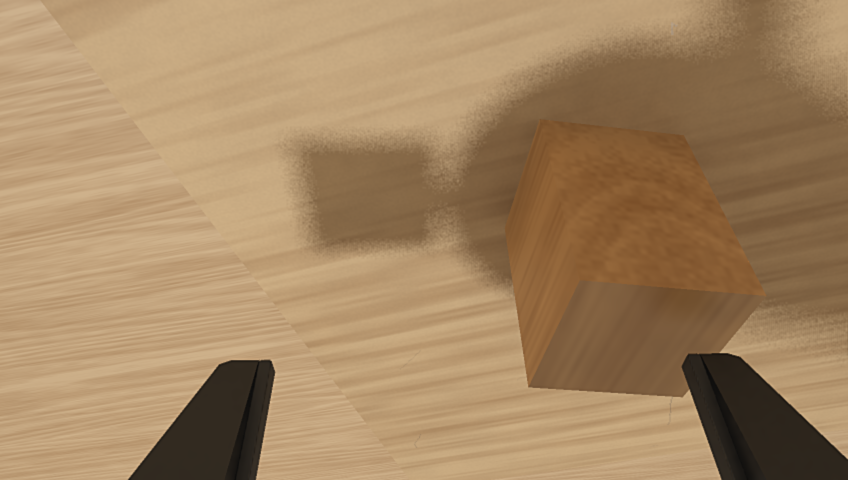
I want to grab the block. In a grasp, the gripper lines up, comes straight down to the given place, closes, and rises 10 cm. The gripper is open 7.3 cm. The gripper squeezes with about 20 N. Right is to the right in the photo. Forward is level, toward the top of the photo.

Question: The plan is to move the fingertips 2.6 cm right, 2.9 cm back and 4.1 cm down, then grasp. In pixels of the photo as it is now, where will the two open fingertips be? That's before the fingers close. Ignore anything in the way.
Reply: [417, 292] and [700, 288]

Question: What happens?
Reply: A finger catches its edge, and pushes it aside.

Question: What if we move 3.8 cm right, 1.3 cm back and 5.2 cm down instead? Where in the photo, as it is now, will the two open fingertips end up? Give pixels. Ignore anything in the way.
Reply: [467, 216] and [756, 213]

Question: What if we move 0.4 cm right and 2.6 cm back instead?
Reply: [316, 434] and [667, 429]

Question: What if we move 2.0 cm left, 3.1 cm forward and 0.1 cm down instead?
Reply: [98, 240] and [607, 233]

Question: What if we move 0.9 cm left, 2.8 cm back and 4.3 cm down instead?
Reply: [283, 282] and [566, 278]

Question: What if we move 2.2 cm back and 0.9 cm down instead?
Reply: [298, 387] and [640, 382]
